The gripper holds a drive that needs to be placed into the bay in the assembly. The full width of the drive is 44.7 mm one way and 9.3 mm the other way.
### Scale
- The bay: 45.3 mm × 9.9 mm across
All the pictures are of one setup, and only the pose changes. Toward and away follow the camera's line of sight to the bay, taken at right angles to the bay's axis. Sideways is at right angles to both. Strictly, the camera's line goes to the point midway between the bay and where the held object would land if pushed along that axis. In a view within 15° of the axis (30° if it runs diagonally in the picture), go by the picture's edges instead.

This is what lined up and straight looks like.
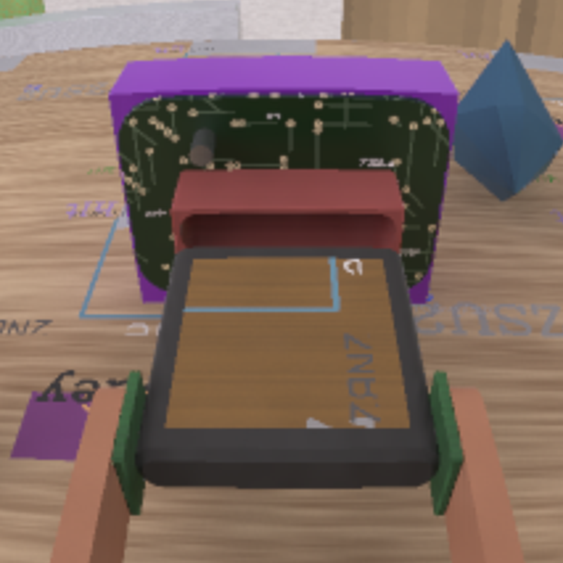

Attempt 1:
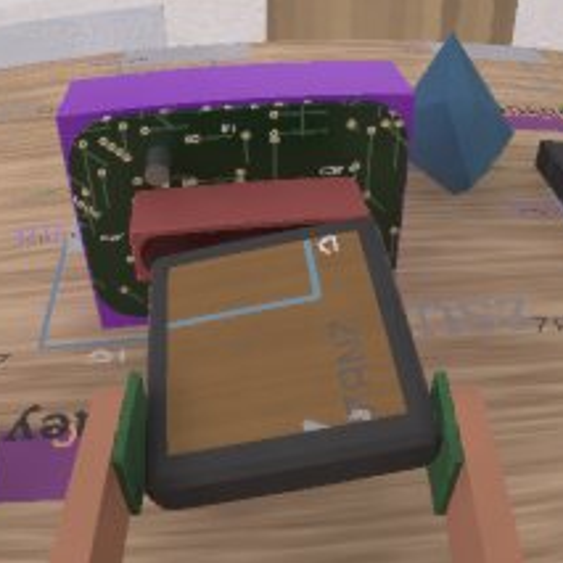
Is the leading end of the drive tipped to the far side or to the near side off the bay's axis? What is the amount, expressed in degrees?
5° to the near side

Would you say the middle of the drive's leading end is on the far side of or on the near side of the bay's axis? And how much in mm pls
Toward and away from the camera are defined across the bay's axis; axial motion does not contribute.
3.2 mm to the near side

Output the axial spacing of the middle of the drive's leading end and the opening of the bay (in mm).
5.7

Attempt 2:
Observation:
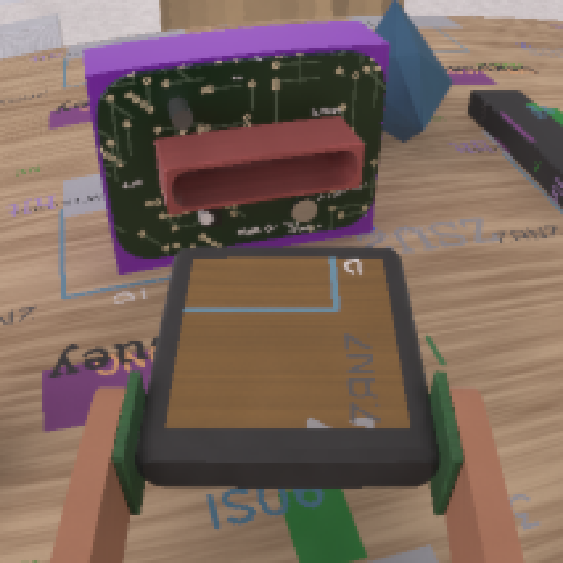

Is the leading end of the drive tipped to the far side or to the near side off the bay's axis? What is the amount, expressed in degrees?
7° to the far side

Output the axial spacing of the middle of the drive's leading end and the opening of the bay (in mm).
32.9

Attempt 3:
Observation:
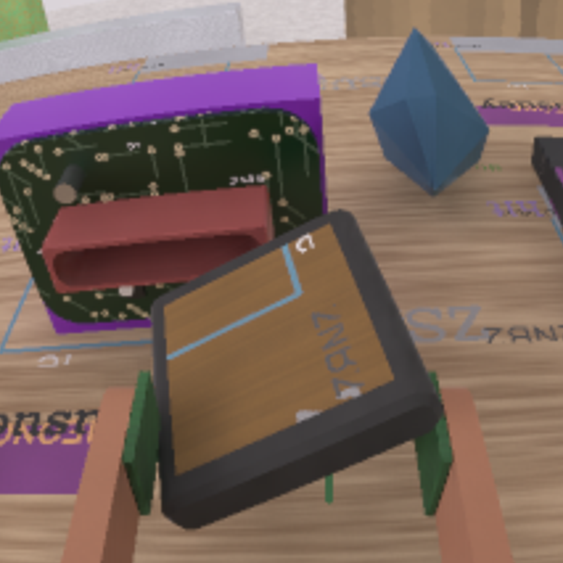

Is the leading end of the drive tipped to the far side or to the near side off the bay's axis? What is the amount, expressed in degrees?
4° to the far side

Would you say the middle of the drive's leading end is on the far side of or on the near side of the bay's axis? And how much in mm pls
6.7 mm to the near side

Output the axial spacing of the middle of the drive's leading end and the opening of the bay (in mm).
5.8

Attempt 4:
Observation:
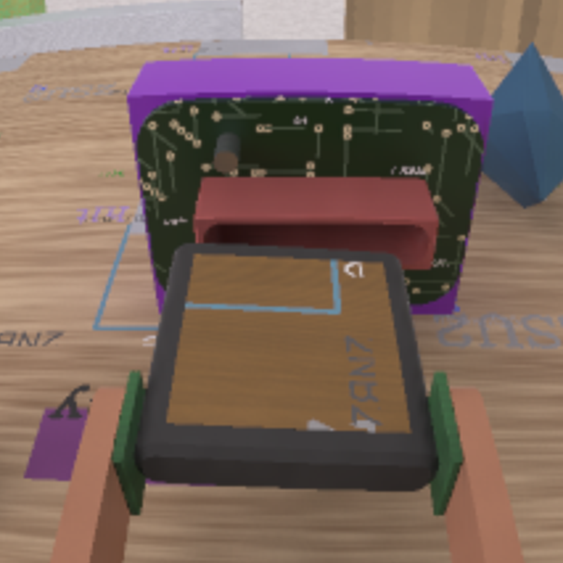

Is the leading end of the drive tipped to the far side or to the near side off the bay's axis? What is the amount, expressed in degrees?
0°

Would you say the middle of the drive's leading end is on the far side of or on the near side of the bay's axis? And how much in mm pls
1.7 mm to the far side

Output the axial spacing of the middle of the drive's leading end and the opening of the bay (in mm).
3.7

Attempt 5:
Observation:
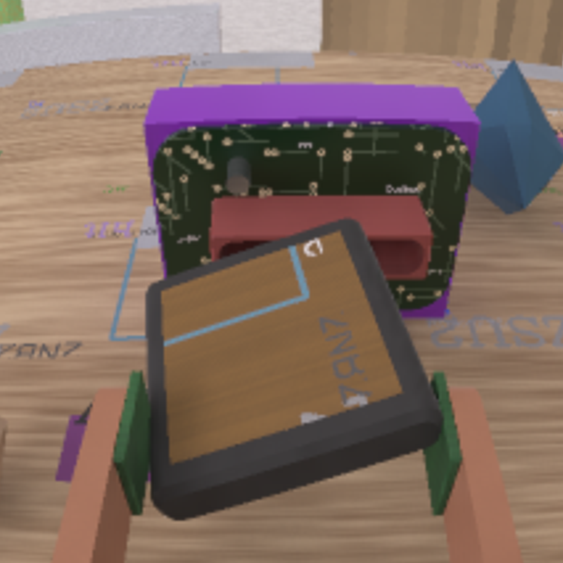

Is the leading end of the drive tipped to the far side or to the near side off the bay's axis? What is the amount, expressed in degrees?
0°

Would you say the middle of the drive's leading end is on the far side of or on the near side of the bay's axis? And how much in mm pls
8.7 mm to the near side

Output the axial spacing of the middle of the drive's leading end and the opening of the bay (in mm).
12.2

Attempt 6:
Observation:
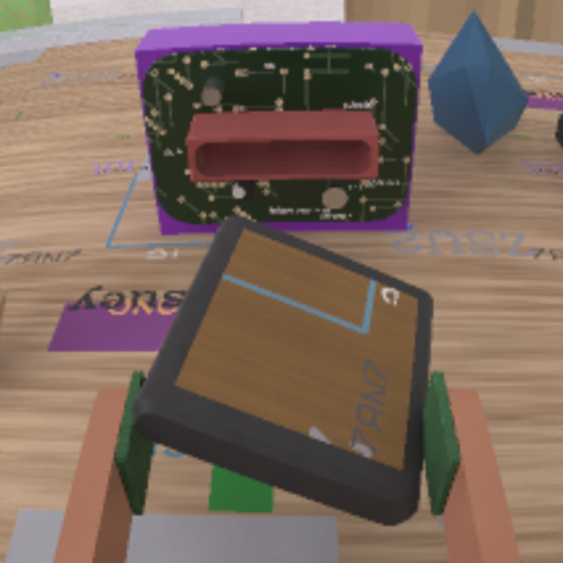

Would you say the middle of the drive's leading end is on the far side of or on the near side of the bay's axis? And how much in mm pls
0.6 mm to the far side

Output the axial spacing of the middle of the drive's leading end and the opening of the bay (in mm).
47.0

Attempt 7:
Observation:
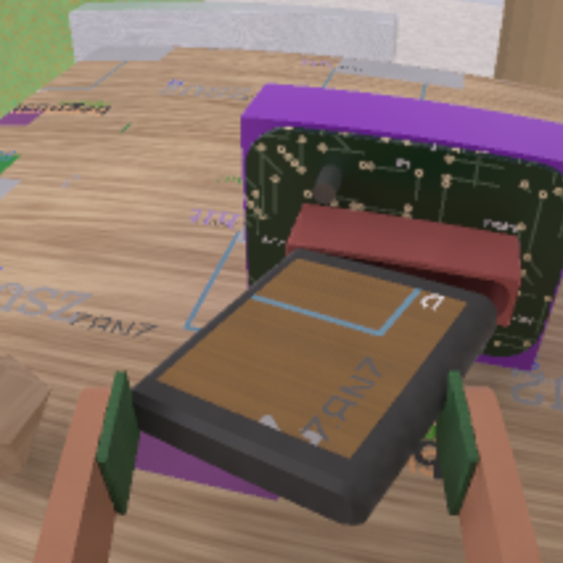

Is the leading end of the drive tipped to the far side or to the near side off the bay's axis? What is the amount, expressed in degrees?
0°

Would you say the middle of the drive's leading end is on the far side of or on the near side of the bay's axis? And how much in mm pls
4.7 mm to the near side

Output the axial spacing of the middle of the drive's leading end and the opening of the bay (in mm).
7.4
